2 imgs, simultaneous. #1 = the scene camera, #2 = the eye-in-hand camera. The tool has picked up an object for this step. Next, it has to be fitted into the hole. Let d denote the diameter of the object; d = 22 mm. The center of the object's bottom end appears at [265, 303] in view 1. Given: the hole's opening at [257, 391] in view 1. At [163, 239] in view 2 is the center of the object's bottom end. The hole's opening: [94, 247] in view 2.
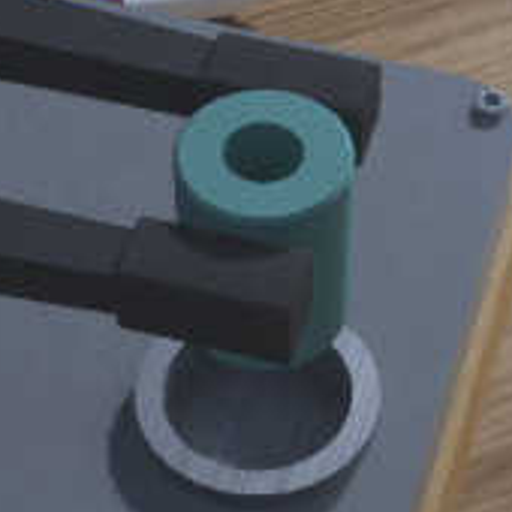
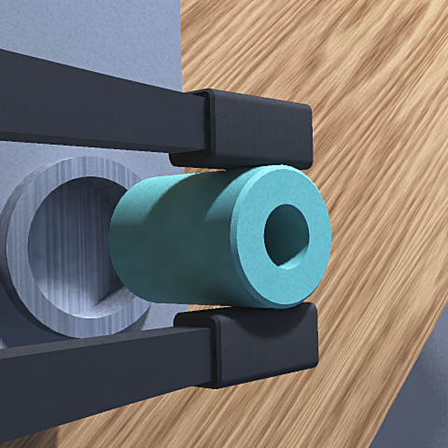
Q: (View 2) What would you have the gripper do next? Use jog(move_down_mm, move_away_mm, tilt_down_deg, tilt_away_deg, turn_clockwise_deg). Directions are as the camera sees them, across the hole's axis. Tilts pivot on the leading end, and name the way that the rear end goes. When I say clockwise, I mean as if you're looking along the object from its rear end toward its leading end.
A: jog(1.0, -0.9, 0, 0, 0)

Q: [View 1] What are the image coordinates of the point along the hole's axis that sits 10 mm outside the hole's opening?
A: [257, 347]

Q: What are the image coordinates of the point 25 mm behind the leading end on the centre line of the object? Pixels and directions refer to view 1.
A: [263, 177]

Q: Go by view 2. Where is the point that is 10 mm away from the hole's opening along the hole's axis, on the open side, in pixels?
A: [127, 246]

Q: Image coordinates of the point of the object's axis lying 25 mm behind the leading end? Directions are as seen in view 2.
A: [266, 237]

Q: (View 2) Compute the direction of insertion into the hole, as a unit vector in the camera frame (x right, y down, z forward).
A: [-0.81, 0.03, 0.59]

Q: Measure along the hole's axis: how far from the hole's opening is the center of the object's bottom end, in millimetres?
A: 19 mm

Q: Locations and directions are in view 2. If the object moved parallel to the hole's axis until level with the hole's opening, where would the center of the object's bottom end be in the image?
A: [99, 241]

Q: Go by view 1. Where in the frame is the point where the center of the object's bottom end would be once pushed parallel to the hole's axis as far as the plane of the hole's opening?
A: [265, 387]

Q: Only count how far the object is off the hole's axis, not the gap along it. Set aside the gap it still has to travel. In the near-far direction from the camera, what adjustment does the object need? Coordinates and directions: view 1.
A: Move it nearer the camera.
